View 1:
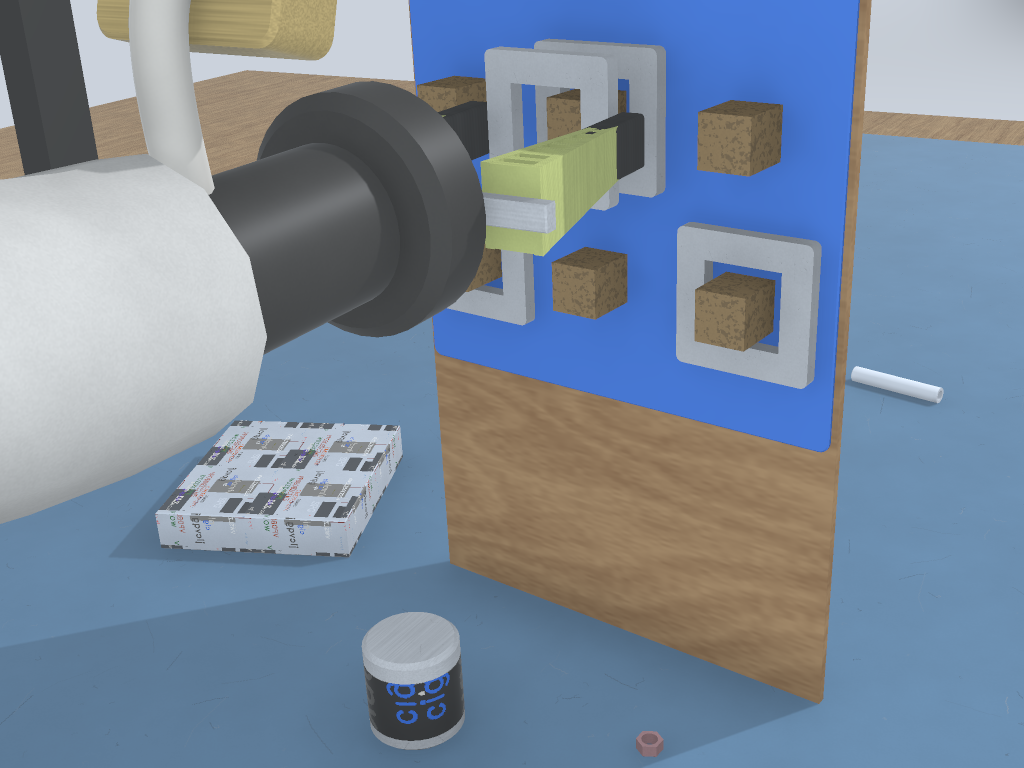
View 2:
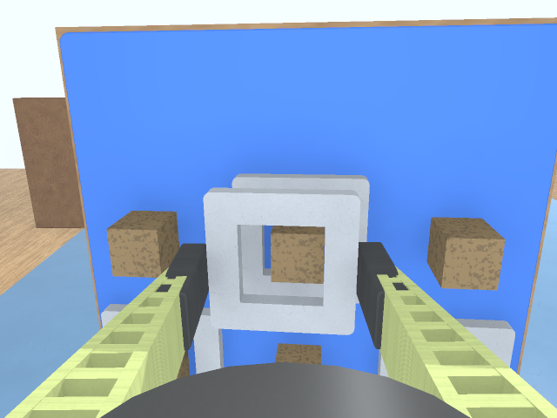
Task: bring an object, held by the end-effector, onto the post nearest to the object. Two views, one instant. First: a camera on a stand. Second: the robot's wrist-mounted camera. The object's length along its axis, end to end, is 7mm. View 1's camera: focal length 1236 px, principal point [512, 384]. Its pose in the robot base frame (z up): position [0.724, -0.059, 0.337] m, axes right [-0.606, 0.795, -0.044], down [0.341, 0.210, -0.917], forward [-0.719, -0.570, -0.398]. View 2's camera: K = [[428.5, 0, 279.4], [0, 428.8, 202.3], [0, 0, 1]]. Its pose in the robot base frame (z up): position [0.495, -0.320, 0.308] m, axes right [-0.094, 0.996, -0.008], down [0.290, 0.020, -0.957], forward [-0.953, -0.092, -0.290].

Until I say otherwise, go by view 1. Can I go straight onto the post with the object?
No. Move the object 5.3 mm closer to the camera. Then push it straight on.
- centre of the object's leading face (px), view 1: [556, 125]
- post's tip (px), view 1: [569, 127]
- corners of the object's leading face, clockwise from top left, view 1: [495, 46], [618, 54], [619, 207], [502, 189]
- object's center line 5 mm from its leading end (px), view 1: [548, 128]
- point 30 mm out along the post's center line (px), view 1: [521, 143]
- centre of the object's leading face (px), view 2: [282, 258]
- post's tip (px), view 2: [297, 258]
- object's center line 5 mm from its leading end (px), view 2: [281, 264]
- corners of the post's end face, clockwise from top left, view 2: [270, 233], [324, 234], [323, 283], [271, 282]
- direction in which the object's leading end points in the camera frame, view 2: [0.10, -0.29, 0.95]
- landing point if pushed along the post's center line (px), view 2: [282, 258]
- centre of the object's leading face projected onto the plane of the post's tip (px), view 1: [557, 125]
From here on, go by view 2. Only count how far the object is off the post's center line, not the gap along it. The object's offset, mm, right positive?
-5.6 mm
